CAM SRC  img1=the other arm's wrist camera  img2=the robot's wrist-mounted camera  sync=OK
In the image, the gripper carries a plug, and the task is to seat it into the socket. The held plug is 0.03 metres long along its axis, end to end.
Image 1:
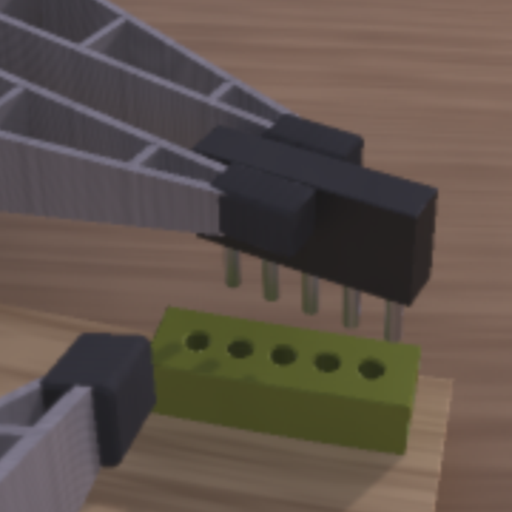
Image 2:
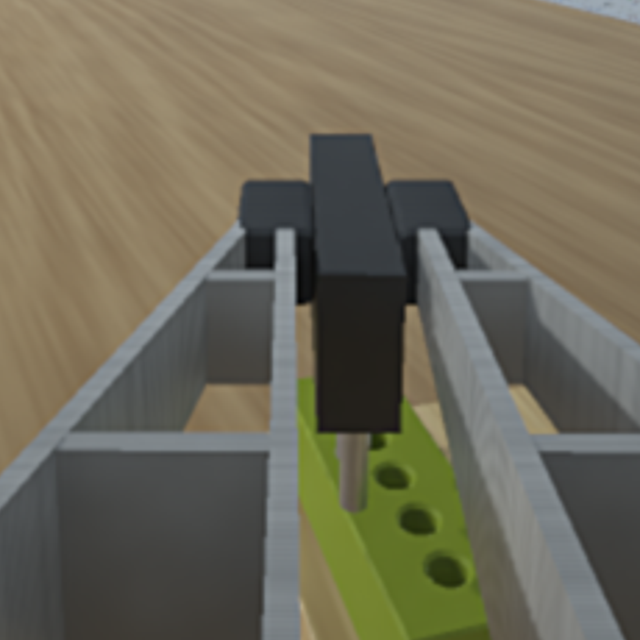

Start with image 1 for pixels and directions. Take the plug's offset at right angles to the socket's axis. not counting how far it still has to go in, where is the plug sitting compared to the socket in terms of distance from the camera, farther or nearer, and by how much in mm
farther, 4.4 mm

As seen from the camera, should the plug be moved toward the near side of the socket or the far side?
near

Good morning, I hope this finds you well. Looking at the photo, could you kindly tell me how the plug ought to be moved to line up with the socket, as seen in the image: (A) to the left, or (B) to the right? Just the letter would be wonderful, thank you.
A

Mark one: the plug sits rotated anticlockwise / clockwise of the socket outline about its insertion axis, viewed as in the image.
clockwise

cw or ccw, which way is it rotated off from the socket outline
cw
